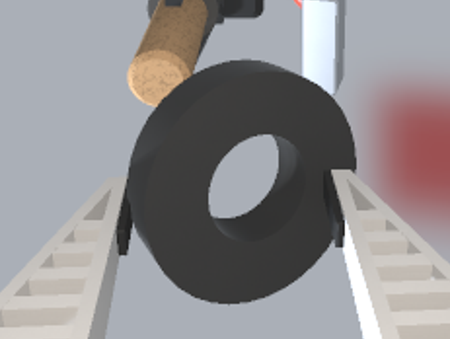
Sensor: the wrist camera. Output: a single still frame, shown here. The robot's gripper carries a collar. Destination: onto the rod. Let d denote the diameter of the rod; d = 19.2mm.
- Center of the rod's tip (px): [158, 82]
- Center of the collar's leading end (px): [234, 168]
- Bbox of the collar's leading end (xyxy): [126, 59, 326, 275]
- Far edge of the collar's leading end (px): [226, 274]
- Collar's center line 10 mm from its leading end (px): [252, 182]
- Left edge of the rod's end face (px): [133, 77]
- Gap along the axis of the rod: 27 mm
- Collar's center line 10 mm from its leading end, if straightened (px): [232, 192]
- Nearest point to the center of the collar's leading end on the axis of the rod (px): [141, 130]
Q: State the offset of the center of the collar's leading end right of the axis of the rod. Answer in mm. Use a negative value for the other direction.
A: 26
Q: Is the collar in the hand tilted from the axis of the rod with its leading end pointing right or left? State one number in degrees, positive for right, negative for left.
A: -26
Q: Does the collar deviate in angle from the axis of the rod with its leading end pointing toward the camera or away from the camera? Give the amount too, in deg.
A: 19° away
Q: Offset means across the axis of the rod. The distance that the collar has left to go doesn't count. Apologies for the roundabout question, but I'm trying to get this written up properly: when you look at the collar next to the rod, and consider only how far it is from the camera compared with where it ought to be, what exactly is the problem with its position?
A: It's too far from the camera
